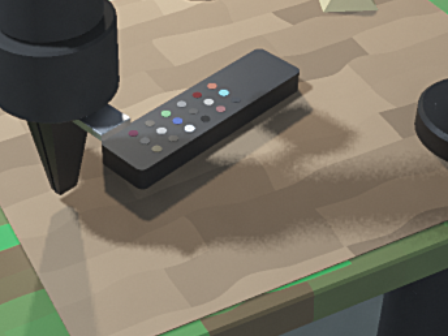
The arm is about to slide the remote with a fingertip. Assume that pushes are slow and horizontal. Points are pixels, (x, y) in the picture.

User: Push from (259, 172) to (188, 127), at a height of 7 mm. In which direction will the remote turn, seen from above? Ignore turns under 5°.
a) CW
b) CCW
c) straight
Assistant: a
